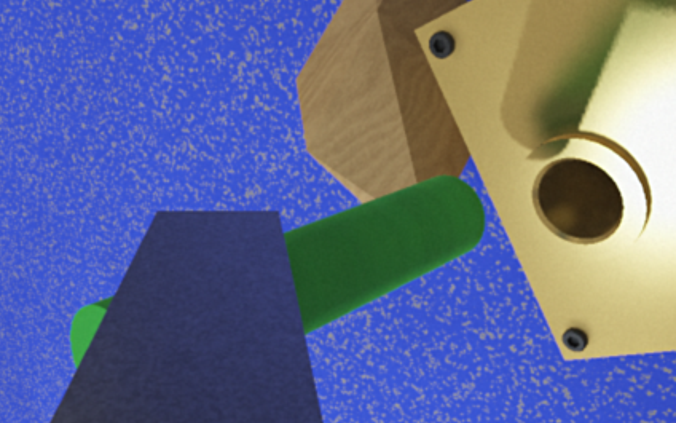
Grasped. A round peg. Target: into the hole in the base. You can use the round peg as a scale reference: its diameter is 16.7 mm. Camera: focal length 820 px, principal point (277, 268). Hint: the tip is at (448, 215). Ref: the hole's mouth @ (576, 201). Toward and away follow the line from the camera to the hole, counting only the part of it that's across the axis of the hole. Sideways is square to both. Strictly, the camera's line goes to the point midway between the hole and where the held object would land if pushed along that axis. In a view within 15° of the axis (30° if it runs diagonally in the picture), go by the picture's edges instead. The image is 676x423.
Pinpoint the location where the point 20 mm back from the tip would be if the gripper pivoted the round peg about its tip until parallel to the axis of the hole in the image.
(392, 260)
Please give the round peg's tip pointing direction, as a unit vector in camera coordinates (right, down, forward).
[0.68, -0.28, 0.68]
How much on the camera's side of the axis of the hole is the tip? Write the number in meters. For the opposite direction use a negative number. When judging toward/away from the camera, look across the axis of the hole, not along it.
-0.007
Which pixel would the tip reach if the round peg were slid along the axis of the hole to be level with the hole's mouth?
(506, 169)
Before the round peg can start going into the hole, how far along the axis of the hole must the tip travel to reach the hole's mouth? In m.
0.025 m
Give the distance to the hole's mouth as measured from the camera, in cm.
18.5 cm
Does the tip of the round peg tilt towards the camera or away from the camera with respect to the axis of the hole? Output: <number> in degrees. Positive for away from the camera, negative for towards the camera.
7
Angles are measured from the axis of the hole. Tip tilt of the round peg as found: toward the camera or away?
As found, the tip is tilted 7° away from the camera.
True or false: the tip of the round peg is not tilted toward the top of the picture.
True
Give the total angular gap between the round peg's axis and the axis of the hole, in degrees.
11
